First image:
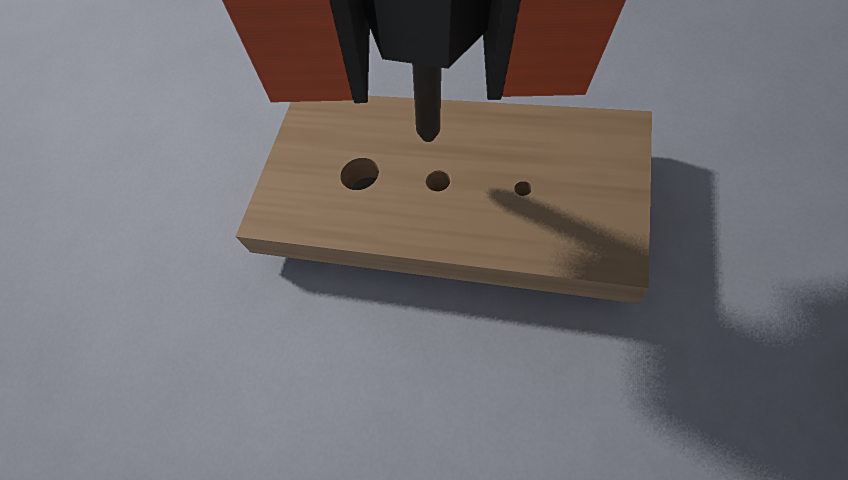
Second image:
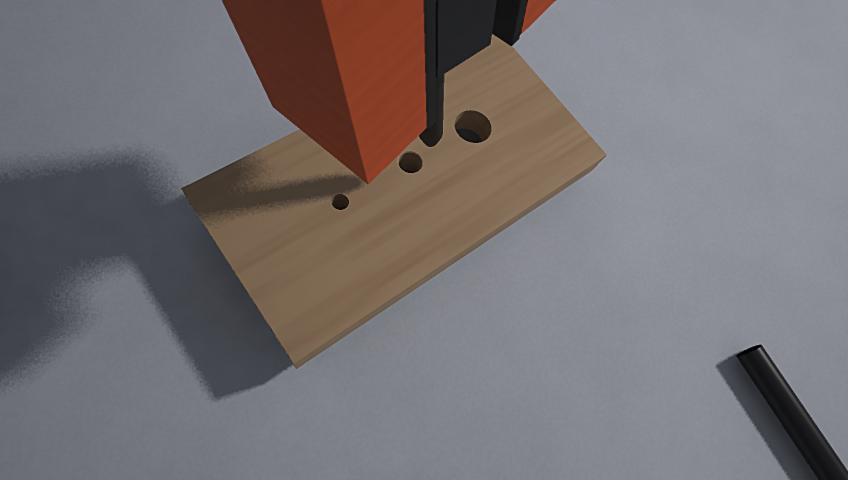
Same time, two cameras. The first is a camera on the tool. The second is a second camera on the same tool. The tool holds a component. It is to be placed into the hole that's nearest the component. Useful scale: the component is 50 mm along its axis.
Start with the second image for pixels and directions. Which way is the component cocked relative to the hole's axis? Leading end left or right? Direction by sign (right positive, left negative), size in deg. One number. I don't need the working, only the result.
10
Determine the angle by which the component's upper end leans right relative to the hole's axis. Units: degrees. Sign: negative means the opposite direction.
-10
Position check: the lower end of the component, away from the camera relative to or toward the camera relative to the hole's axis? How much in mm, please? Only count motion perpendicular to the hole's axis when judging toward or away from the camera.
Toward, 0.7 mm
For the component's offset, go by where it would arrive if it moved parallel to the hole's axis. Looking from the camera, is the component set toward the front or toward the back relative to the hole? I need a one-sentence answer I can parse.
It is set toward the front.
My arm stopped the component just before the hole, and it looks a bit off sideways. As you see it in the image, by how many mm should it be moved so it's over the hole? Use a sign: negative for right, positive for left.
+2.6 mm
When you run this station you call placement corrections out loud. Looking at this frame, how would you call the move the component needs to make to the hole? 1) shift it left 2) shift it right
1
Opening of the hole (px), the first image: [438, 180]
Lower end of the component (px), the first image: [428, 136]
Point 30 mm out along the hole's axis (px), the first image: [414, 68]
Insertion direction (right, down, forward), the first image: [0.15, 0.47, 0.87]
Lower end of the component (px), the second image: [430, 140]
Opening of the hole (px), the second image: [410, 162]
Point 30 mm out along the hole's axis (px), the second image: [437, 65]
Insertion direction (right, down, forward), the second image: [-0.16, 0.36, 0.92]
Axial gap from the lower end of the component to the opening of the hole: 10.8 mm
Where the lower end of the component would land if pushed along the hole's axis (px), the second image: [421, 169]
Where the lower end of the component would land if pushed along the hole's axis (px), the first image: [435, 170]
